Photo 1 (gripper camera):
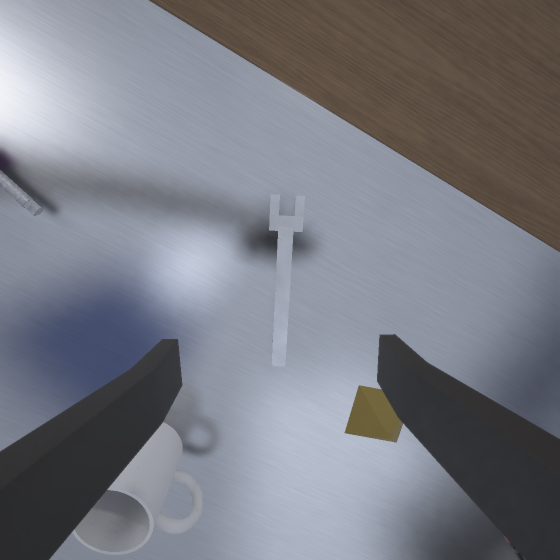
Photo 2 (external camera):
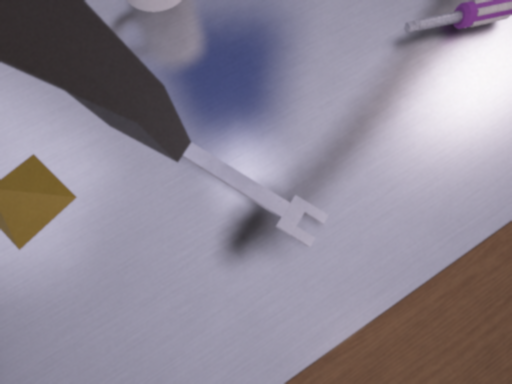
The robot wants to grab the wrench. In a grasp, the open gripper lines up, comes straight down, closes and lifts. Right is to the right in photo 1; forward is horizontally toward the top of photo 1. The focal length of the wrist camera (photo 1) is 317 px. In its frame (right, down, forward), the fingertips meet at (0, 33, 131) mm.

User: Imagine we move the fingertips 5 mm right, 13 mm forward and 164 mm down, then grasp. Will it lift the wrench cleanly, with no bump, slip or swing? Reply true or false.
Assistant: true
